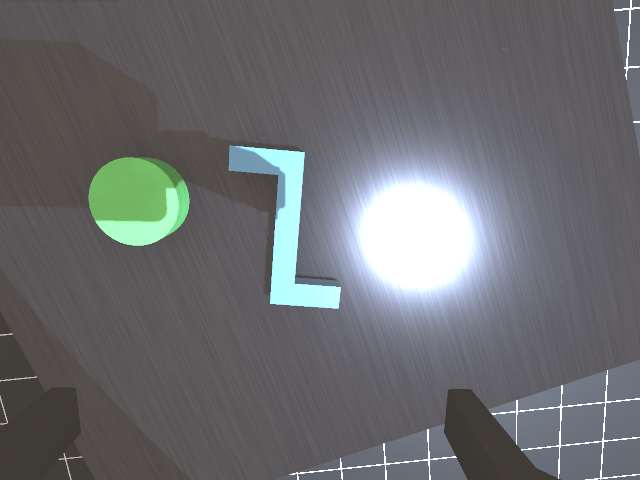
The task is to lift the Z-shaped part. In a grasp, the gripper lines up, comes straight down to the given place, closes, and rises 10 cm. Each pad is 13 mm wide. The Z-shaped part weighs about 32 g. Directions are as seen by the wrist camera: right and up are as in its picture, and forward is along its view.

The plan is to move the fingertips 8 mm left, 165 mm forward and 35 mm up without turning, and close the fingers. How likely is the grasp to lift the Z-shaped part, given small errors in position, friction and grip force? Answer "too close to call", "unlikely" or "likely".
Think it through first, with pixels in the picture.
Open fingertips: (215, 254) and (357, 256)
Their height above the table: 3 mm
Way in: clear.
The fingers overlap it by 11 mm from their tips.
Width at the pads: 15 mm
Once gripped, the pads press on it head-on.
Weight: about 32 g
Center of mass: (287, 229), 19 mm horizontally from the middle of where it's gripped
The pads can hold that.
Answer: likely

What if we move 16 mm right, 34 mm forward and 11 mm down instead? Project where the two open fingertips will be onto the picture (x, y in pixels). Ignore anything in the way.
(185, 399) and (460, 399)

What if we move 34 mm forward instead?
(138, 368) and (415, 369)
